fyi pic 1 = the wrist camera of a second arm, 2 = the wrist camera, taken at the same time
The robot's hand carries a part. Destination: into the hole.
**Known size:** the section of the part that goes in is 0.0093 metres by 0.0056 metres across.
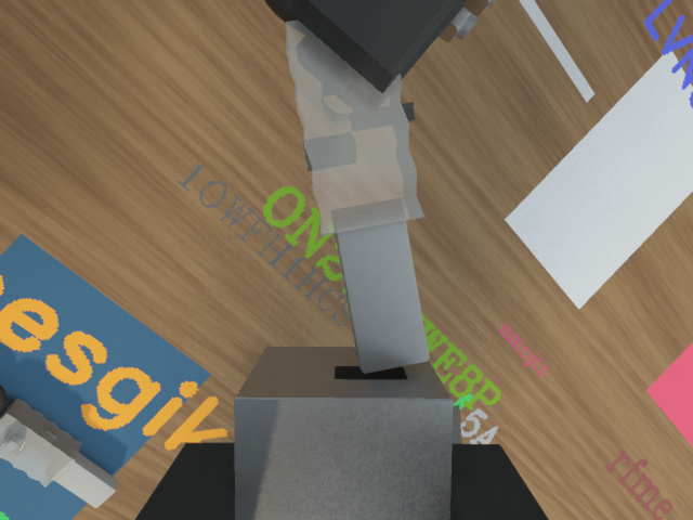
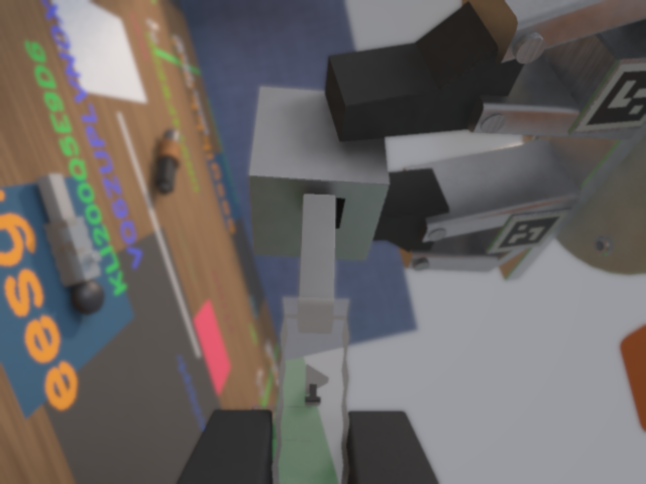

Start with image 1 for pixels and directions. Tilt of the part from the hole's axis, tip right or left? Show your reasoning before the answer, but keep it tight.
Tip at (392, 362)
30 mm back along its center line: (354, 145)
If it were straight, that would be at (396, 141)
The difference has a component of 41.5 px left
At about 7.49 px/mm, that's 41.5 / 7.49 = 5.5 mm
Its rear end leans asin(5.5 / 30) = 11° that way, so its tip points right
=> right

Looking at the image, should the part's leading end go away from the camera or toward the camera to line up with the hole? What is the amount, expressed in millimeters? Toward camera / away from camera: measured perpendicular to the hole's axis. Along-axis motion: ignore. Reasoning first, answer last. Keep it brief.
Image 1: tip at (392, 362), hole at (370, 372)
Image 2: tip at (319, 206), hole at (326, 213)
Let g be the gap along the axis, d the offset away from image 1's camera, and s the offset to the right in image 1
s ≈ 3.1 mm
In image 1 it looks 1.5 mm out along the axis: 0.96 g + 0.29 d - 0.01 s = 1.5
In image 2 it looks -1.4 mm across the axis (right is positive): -0.99 d + 0.16 s = -1.4
Solving: g = 1.0 mm, d = 1.9 mm
=> toward, 1.9 mm

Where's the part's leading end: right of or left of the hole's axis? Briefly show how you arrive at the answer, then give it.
Tip at (392, 362), hole at (370, 372)
Gap along the axis ≈ 1.0 mm
Pushed straight in, it lands at (392, 369)
Its miss has a component of 22.7 px right
Scale that way ≈ 7.33 px/mm
Offset = 22.7 / 7.33 = 3.1 mm
=> right

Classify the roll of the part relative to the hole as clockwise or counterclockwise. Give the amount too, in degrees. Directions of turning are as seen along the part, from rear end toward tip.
counterclockwise, 3°

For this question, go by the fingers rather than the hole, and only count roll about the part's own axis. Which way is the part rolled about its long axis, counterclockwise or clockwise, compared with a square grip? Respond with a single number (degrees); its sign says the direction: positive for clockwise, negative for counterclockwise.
0

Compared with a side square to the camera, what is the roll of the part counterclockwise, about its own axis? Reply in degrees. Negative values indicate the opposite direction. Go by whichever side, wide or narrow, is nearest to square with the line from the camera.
6
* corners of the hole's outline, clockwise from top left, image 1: (335, 366), (403, 366), (408, 379), (334, 379)
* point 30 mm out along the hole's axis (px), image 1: (372, 147)
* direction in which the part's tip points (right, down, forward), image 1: [0.18, 0.98, 0.08]
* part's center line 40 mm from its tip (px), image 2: (311, 447)
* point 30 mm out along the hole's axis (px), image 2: (326, 370)
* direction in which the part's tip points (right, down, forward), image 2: [0.03, -0.92, 0.39]
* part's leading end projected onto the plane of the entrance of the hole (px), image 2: (319, 202)

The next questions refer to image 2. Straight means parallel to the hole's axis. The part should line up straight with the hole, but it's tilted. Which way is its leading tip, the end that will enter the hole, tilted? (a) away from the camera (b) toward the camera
b

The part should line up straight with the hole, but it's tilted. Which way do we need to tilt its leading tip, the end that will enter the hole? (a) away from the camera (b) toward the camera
a
